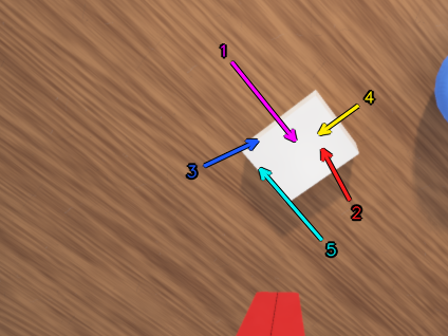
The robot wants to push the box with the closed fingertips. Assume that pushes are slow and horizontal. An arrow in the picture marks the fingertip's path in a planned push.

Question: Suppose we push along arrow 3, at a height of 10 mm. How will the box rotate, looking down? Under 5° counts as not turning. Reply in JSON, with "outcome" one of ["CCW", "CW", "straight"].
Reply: {"outcome": "CW"}

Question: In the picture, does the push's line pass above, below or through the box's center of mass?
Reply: Above it

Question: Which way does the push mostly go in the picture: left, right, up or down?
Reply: right

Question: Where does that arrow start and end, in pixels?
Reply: From (205, 165) to (256, 141)
